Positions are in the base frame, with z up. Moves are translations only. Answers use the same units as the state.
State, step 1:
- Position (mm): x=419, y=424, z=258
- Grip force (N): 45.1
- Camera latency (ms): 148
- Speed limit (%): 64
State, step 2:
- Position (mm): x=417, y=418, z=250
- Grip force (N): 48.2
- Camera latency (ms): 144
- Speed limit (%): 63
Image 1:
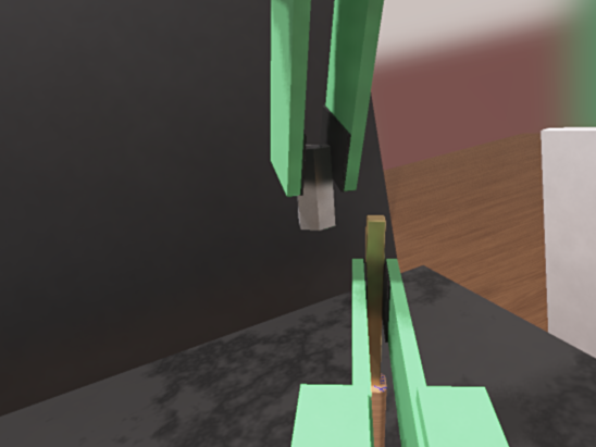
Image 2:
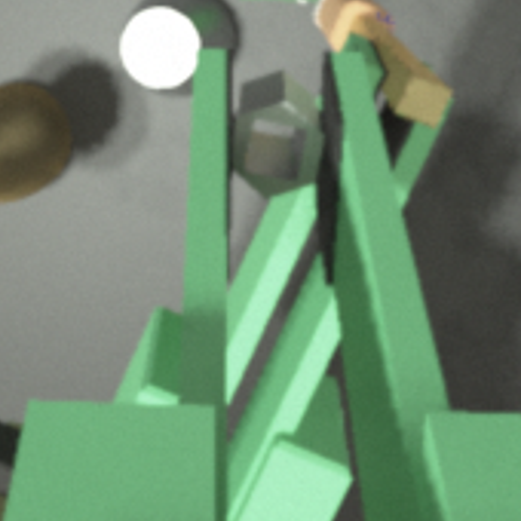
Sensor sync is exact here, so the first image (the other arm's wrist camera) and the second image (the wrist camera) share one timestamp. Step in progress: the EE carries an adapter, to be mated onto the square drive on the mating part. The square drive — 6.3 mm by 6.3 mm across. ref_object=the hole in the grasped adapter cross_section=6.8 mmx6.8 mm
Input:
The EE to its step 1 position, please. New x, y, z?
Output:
x=419, y=424, z=258
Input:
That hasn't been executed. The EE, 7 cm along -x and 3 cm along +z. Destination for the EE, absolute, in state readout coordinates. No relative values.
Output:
x=347, y=418, z=280
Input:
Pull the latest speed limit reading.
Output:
63%
